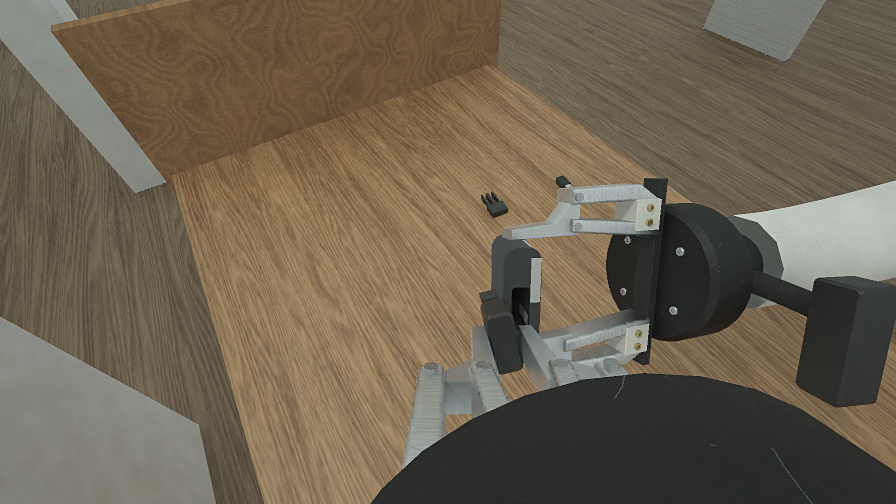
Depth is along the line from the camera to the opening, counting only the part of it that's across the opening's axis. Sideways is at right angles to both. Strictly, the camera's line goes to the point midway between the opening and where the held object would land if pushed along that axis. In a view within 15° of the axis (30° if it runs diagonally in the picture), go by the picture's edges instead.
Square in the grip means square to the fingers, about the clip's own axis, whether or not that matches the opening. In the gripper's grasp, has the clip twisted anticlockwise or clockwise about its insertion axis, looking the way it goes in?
Anticlockwise

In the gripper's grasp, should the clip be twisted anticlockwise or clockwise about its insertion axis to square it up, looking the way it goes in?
Clockwise

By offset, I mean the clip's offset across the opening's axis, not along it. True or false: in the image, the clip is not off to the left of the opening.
False

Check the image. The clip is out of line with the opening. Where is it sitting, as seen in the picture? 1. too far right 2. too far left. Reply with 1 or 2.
2

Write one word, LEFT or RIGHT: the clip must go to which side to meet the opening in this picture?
RIGHT

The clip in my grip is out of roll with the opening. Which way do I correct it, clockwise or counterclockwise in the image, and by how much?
Clockwise, by 13°.

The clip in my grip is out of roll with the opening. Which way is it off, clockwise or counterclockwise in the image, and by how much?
Counterclockwise, by 13°.

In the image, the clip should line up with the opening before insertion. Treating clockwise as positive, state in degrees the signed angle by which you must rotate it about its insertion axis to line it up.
+13°

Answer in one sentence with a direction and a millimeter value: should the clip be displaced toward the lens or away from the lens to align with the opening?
It should be displaced 7.8 mm away from the lens.

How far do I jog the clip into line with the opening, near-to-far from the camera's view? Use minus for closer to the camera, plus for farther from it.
+7.8 mm

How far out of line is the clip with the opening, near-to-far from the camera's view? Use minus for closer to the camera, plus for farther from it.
-7.8 mm
